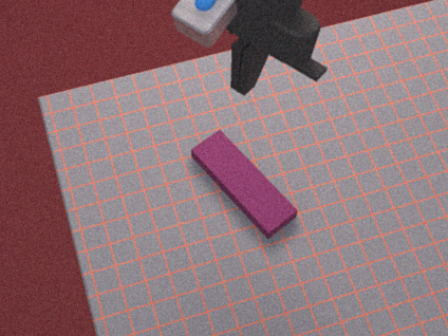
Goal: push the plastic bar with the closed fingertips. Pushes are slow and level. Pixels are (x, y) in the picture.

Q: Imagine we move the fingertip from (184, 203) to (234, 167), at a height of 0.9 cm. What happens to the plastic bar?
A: It slides, and turns clockwise by about 30° (seen from above).
